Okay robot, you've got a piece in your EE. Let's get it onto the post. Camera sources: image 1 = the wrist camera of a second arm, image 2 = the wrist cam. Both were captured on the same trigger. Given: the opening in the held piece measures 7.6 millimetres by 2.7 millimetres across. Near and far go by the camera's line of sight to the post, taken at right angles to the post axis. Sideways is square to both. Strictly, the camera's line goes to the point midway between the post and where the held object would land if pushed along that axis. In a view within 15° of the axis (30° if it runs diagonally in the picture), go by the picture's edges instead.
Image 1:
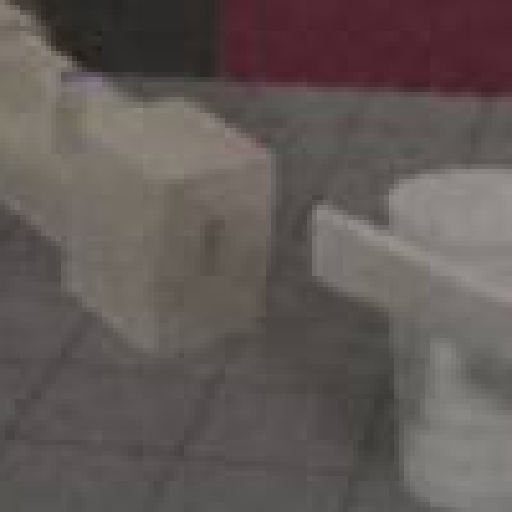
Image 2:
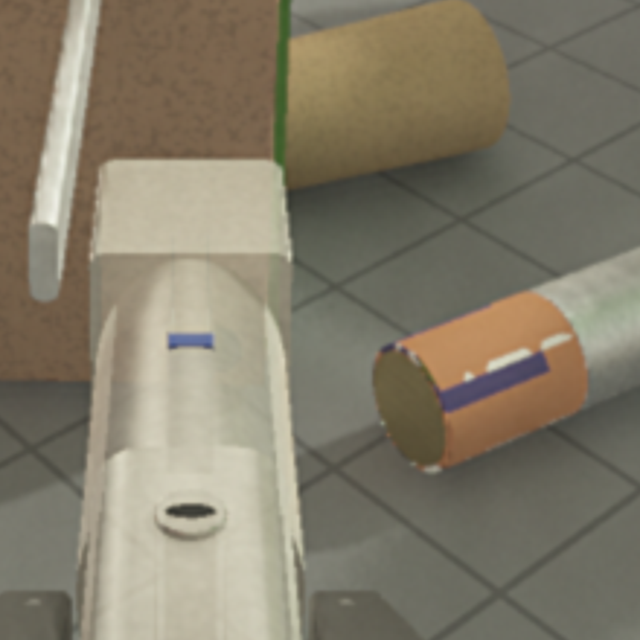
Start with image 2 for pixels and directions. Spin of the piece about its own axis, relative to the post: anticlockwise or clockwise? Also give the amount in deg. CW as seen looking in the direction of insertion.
Anticlockwise, 0.9°
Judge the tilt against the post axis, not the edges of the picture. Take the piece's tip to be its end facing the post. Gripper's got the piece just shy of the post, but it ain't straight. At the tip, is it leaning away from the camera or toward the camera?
Away
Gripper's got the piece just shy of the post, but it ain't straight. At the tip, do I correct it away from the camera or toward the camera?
Toward
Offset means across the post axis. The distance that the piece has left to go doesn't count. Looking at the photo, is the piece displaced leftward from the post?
No
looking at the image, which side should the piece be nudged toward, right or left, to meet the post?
left
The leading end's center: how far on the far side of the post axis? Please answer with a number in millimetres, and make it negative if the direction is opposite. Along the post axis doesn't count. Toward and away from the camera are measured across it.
-1.6
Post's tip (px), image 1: (321,242)
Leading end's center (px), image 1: (214,255)
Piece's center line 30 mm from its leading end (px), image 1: (40,135)
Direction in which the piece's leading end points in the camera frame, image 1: [0.55, 0.28, -0.78]
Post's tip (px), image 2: (43,261)
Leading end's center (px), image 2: (190,271)
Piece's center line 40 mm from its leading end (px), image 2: (190,634)
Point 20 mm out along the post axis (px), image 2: (14,441)
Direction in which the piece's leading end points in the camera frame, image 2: [0.00, -0.27, 0.96]
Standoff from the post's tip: 1.7 mm
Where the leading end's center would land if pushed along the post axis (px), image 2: (191,258)
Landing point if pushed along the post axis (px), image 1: (225,261)
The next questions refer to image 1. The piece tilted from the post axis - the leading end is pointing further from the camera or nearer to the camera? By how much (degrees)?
Further, 4.7°
